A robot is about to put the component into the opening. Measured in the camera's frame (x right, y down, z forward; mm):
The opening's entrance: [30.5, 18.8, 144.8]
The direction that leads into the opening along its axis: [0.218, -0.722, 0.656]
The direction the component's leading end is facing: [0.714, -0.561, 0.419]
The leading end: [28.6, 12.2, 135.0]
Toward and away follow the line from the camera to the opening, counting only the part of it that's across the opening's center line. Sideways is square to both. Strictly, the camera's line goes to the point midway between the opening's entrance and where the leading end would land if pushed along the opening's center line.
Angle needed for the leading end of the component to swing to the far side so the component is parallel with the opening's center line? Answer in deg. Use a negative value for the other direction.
1
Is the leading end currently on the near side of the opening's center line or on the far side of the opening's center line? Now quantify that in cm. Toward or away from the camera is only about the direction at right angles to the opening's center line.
Near side, 1.18 cm
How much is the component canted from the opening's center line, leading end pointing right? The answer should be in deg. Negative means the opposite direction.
33
